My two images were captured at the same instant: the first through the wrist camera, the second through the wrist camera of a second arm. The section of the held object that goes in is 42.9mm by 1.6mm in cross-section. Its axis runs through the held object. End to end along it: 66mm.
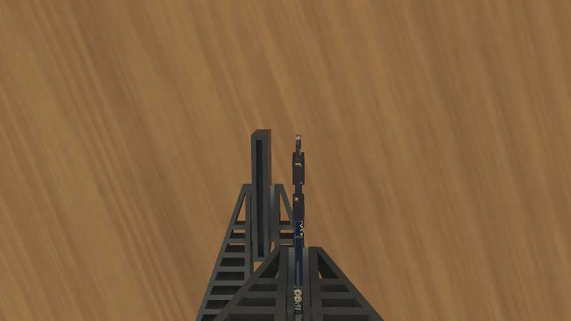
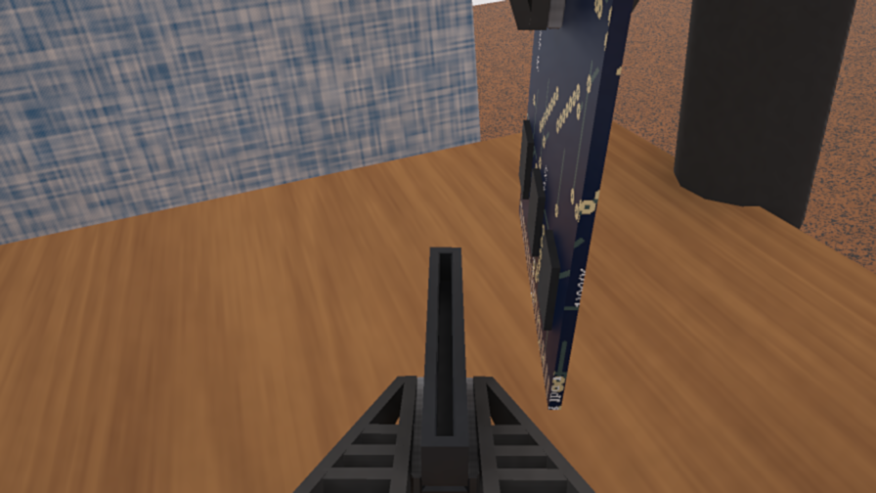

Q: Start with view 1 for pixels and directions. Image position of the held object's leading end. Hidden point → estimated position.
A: (298, 193)
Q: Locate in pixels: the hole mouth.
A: (259, 199)
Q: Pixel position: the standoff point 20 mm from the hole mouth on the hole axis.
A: (254, 215)
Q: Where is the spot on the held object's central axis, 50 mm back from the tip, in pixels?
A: (298, 274)
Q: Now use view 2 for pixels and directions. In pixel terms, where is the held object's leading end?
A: (536, 294)
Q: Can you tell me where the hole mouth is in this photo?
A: (445, 326)
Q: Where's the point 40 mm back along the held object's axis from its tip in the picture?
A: (566, 39)
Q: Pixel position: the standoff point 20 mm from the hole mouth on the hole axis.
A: (445, 208)
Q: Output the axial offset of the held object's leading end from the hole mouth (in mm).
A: 4 mm
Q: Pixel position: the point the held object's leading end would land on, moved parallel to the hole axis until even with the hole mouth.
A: (534, 313)
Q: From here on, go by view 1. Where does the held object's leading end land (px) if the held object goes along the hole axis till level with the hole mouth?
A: (298, 191)
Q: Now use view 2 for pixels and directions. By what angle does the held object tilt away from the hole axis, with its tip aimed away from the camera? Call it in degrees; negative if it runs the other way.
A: 8.7
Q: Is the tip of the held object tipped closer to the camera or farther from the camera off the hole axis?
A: Farther
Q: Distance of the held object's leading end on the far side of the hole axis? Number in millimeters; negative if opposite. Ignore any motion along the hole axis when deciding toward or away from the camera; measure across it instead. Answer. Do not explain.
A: 4
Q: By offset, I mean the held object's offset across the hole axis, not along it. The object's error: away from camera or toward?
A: Away from the camera.
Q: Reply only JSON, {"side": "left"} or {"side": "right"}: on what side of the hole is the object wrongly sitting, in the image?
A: {"side": "right"}
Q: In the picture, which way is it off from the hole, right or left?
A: right
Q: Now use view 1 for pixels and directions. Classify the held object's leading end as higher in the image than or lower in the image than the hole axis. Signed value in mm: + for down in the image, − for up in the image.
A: -3
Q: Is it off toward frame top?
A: Yes
